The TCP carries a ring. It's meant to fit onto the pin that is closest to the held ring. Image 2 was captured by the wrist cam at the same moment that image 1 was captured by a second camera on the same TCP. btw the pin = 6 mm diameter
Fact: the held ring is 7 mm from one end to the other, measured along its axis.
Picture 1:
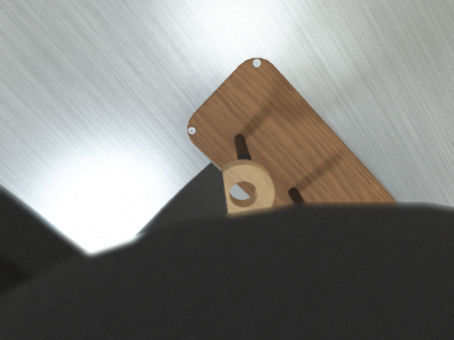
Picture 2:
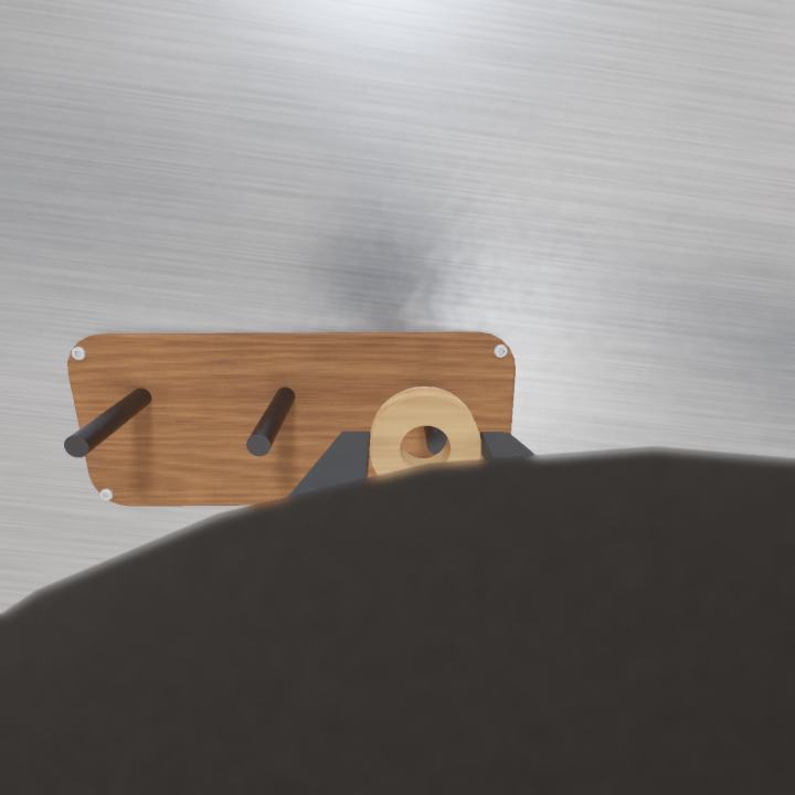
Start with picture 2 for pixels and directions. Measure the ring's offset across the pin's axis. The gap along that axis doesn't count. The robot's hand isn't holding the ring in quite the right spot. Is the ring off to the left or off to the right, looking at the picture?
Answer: It's off to the left.
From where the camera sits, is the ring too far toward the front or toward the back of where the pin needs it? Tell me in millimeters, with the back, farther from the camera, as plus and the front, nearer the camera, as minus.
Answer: -7.8 mm
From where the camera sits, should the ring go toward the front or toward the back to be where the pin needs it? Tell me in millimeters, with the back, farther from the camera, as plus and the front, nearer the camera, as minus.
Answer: +7.8 mm
